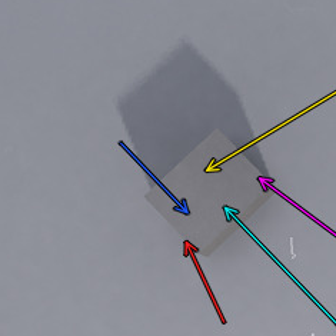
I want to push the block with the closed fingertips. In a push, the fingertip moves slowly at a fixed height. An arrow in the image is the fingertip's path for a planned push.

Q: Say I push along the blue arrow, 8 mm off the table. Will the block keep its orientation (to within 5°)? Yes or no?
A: No
